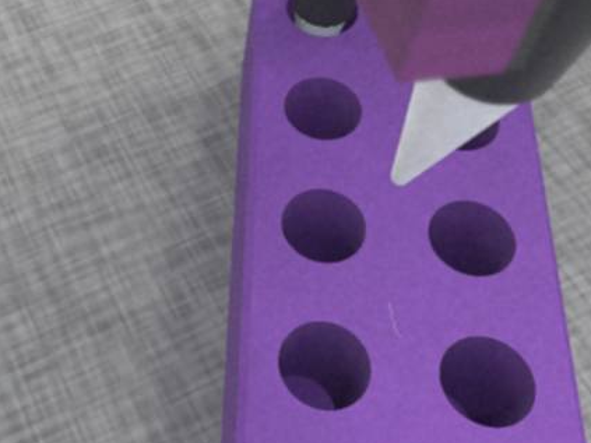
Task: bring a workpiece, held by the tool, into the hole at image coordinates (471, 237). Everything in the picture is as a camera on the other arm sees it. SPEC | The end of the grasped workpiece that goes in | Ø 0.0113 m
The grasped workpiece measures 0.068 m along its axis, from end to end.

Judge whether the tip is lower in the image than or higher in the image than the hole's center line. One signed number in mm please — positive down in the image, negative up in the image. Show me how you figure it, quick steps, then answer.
Tip at [399, 177], hole at [471, 237]
Gap along the axis ≈ 41.6 mm
Pushed straight in, it lands at [337, 301]
Its miss has a component of 63.2 px down in the image
Scale that way ≈ 5.28 px/mm
Offset = 63.2 / 5.28 = 12.0 mm
Final answer: +12.0

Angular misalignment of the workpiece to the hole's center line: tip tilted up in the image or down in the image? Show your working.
Tip at [399, 177]
20 mm back along its center line: [451, 104]
If it were straight, that would be at [448, 80]
The difference has a component of 23.5 px down in the image
At about 7.85 px/mm, that's 23.5 / 7.85 = 3.0 mm
Its top leans asin(3.0 / 20) = 9° that way, so its tip points up in the image
Final answer: Up

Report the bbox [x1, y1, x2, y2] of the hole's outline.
[428, 200, 516, 276]

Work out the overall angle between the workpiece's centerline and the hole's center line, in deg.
9°

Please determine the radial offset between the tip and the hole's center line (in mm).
28.1 mm
